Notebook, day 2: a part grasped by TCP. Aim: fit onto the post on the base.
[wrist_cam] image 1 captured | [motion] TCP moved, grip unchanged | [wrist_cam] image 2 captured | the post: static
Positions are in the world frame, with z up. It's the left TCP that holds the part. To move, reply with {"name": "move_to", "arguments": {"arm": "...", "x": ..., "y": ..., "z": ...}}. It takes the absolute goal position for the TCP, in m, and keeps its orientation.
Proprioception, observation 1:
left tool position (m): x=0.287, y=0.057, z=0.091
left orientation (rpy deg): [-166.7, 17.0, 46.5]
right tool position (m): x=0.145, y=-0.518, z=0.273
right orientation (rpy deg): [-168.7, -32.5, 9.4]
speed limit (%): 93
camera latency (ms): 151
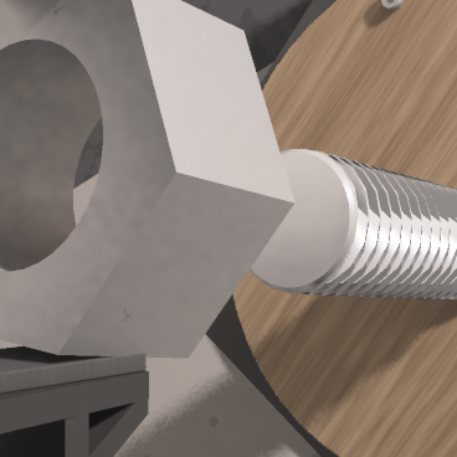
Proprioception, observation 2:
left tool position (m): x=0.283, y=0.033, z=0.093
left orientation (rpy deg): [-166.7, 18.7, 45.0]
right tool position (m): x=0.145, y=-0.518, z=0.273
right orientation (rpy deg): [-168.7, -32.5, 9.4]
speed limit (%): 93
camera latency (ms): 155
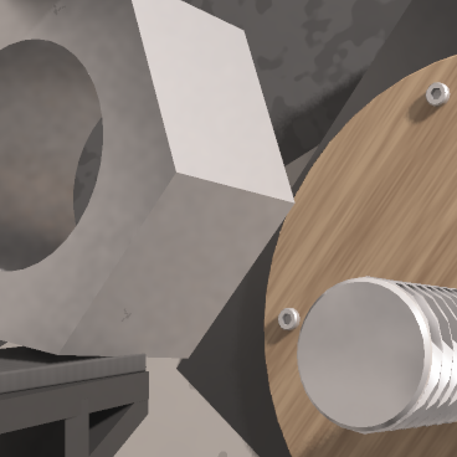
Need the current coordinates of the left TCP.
x=0.283, y=0.033, z=0.093

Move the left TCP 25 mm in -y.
{"name": "move_to", "arguments": {"arm": "left", "x": 0.283, "y": 0.008, "z": 0.093}}
